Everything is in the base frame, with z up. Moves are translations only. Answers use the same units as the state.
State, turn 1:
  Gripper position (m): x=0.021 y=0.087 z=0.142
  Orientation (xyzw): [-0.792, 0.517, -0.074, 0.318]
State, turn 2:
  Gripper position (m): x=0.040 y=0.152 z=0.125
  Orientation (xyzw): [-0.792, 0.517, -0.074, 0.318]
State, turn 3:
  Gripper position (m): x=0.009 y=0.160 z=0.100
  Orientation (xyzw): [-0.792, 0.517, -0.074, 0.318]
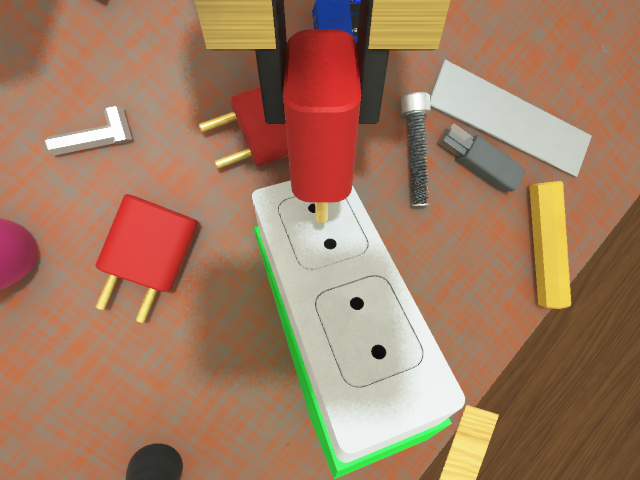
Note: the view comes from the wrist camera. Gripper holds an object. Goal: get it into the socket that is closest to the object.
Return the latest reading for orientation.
[-0.792, 0.517, -0.074, 0.318]

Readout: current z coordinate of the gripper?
0.100 m

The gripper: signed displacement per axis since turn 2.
x=-0.031 y=0.008 z=-0.025

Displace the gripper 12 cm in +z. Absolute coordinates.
x=0.009 y=0.160 z=0.220
